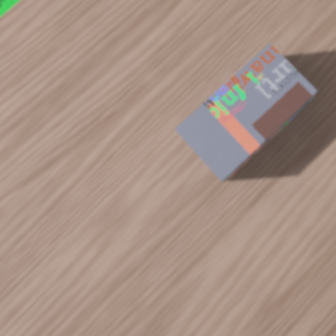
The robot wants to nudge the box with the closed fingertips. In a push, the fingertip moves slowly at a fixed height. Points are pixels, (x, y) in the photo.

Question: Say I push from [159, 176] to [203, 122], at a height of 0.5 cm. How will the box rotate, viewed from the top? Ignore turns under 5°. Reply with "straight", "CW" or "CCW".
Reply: CW
